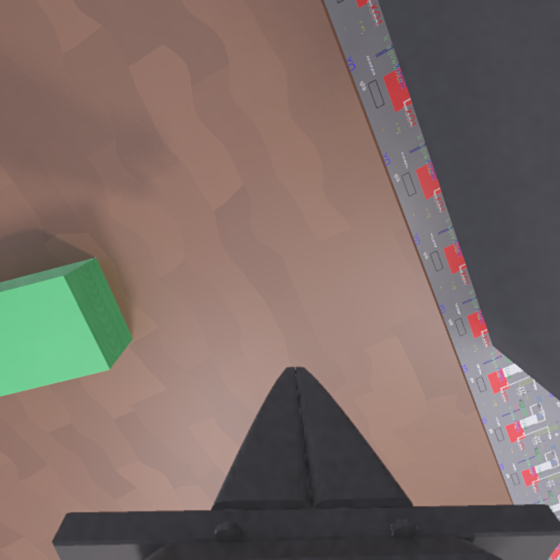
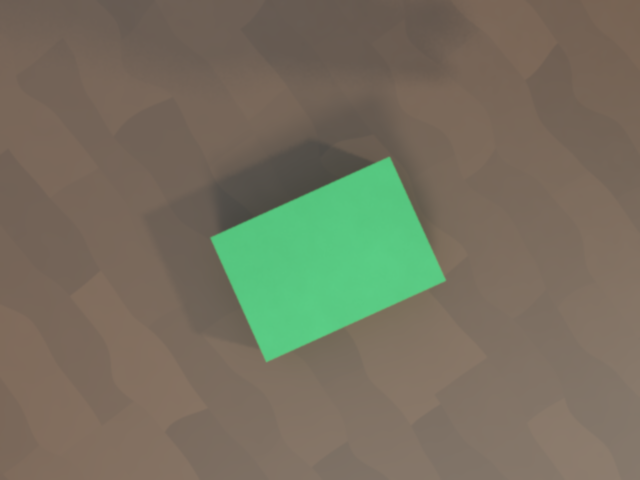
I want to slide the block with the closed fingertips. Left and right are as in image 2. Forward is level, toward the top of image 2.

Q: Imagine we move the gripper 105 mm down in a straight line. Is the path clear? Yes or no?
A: No
